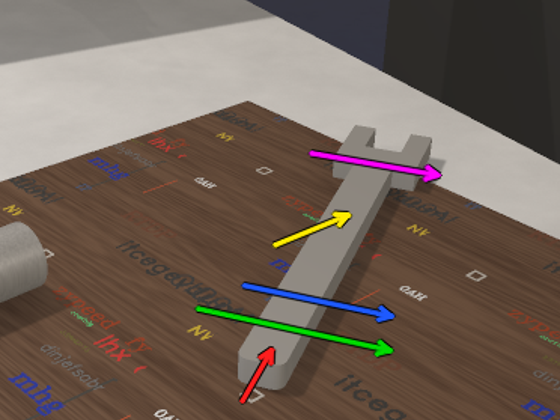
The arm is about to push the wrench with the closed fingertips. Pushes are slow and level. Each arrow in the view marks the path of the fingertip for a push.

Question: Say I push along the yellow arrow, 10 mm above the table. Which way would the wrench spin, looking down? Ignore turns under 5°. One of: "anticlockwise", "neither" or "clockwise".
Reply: neither
